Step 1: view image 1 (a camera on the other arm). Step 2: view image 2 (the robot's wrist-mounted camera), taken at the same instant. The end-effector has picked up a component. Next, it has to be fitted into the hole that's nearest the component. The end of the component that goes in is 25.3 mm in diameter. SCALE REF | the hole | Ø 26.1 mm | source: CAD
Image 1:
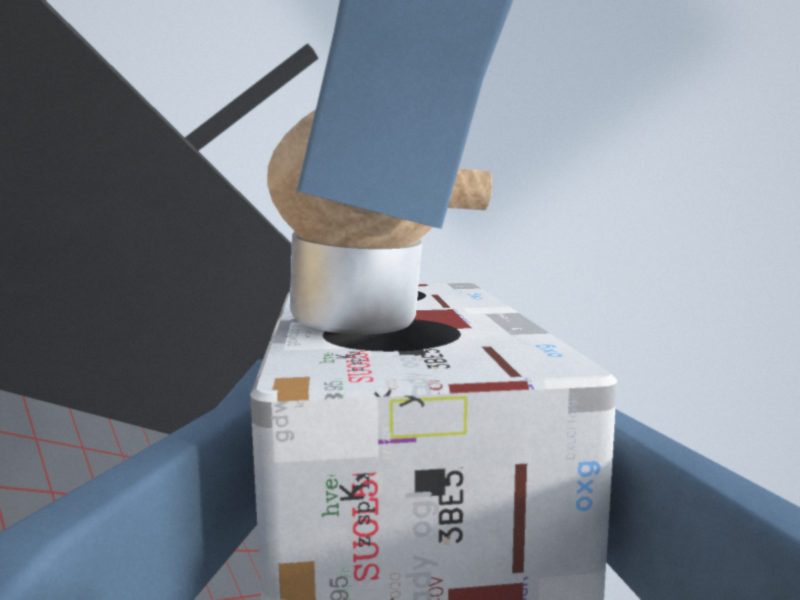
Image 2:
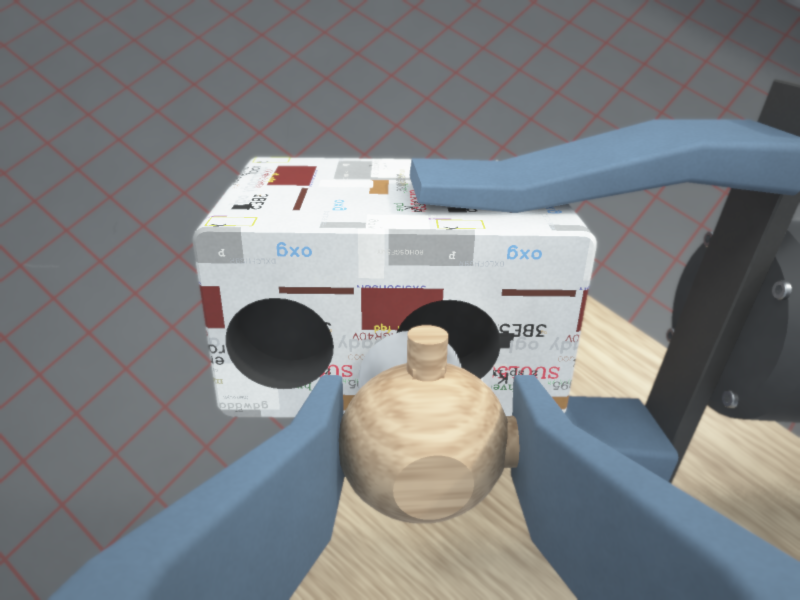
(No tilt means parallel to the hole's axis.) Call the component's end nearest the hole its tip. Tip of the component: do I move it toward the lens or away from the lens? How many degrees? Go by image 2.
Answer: Toward the lens, 4°
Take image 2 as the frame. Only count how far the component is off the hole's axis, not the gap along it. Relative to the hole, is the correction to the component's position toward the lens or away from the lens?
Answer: Toward the lens
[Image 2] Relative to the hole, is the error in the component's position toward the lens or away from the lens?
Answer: Away from the lens
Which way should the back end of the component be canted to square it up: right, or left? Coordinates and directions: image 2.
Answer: It should be canted left.
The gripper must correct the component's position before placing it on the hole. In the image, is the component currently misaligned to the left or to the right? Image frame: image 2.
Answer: To the left
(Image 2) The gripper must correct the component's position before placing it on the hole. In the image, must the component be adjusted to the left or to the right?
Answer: To the right
